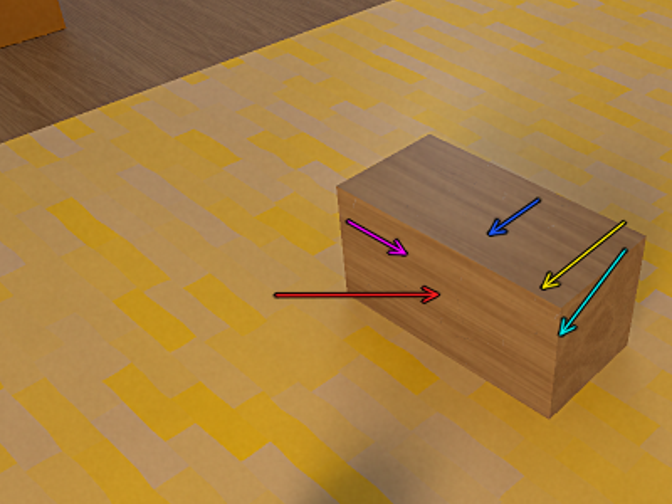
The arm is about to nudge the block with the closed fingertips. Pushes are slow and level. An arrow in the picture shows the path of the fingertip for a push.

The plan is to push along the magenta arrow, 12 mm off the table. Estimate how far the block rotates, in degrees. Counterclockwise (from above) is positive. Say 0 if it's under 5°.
0
